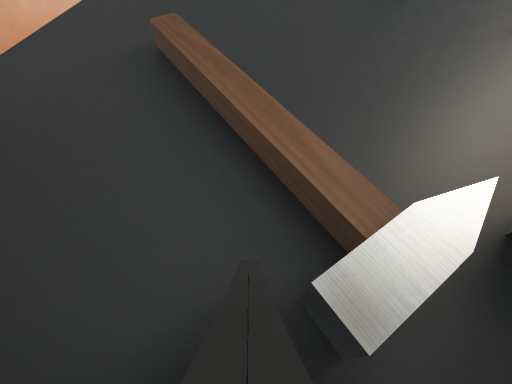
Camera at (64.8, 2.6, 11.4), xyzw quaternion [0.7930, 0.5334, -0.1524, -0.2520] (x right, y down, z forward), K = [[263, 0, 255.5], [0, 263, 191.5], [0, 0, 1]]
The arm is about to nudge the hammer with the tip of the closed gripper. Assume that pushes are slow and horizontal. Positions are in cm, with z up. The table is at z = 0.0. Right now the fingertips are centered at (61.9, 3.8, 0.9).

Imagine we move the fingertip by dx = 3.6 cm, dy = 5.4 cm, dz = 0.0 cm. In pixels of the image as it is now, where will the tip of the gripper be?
(416, 308)

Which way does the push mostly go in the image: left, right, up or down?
right

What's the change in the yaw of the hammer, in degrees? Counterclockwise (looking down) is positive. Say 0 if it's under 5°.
36

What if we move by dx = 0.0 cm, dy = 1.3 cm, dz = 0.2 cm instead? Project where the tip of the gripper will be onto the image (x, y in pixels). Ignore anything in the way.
(277, 262)

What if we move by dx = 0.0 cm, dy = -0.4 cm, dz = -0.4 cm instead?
(239, 282)
